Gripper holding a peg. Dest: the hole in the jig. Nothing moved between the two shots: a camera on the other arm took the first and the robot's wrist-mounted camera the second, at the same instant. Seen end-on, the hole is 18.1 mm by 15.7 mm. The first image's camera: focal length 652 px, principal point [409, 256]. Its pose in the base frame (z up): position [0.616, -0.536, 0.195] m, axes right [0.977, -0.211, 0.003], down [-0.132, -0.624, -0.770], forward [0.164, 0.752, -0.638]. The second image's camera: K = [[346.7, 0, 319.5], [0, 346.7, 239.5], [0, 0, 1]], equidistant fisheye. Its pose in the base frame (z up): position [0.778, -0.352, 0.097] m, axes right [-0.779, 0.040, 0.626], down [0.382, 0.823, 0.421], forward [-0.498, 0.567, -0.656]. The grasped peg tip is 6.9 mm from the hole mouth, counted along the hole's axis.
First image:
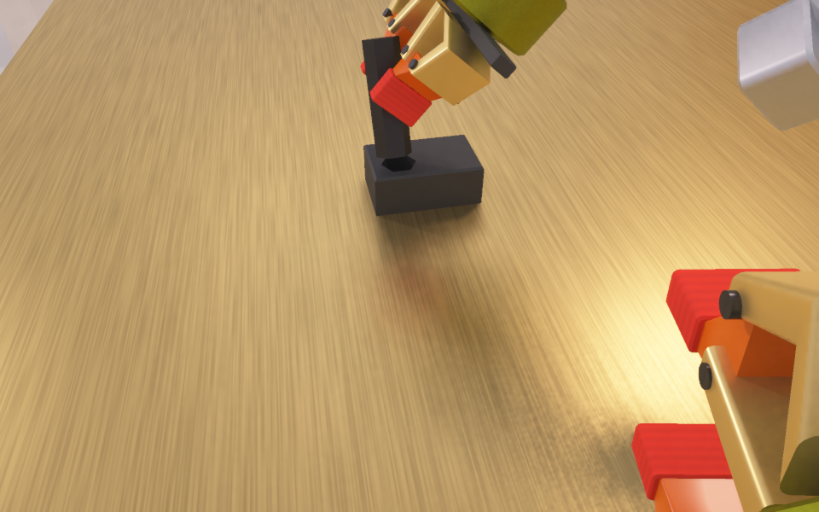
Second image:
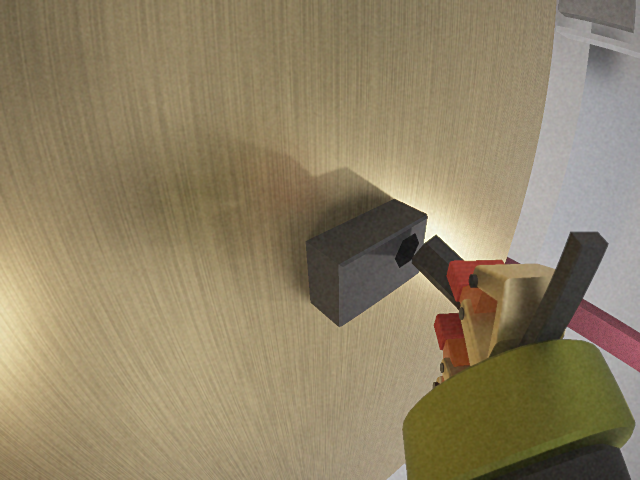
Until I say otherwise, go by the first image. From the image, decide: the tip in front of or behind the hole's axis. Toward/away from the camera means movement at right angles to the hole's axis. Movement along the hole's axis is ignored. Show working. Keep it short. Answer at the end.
The first image: tip at [394, 154], hole at [398, 162]
The second image: tip at [423, 248], hole at [407, 250]
Let g be the gap along the axis, d the offset away from the first image's camera, and s the offset to the right in the first image
s ≈ -2.2 mm
In the first image it looks 3.9 mm out along the axis: 0.85 g + 0.52 d = 3.9
In the second image it looks -4.4 mm across the axis (down is positive): 0.86 d + 0.5 s = -4.4
Solving: g = 6.9 mm, d = -3.8 mm
Final answer: in front

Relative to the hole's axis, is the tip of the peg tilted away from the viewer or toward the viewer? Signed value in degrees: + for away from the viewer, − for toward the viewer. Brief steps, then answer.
If it were straight, the peg would be seen about 59° from end-on
It's seen about 79° from end-on
Its tail end leans 79 - 59 = 20° away from the viewer, so its tip points toward the viewer
Final answer: -20

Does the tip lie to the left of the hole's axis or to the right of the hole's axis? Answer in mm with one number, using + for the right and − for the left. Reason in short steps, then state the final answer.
Tip at [394, 154], hole at [398, 162]
Gap along the axis ≈ 6.9 mm
Pushed straight in, it lands at [394, 166]
Its miss has a component of 4.3 px to the left
Scale that way ≈ 1.99 px/mm
Offset = 4.3 / 1.99 = 2.2 mm
Final answer: -2.2

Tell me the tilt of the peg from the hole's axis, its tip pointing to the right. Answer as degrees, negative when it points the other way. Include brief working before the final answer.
Tip at [394, 154]
50 mm back along its center line: [381, 49]
If it were straight, that would be at [392, 56]
The difference has a component of 11.5 px to the left
At about 2.19 px/mm, that's 11.5 / 2.19 = 5.3 mm
Its tail end leans asin(5.3 / 50) = 6° that way, so its tip points to the right
Final answer: +6
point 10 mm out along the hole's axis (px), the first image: [398, 145]
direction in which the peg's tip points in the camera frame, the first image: [0.11, 0.93, 0.35]
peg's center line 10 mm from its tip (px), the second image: [439, 264]
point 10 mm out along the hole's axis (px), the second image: [424, 260]
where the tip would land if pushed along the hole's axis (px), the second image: [412, 242]

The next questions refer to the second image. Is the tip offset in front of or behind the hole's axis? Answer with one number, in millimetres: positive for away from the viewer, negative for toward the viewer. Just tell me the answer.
0.0

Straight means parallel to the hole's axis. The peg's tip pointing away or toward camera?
toward

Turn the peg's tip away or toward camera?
away
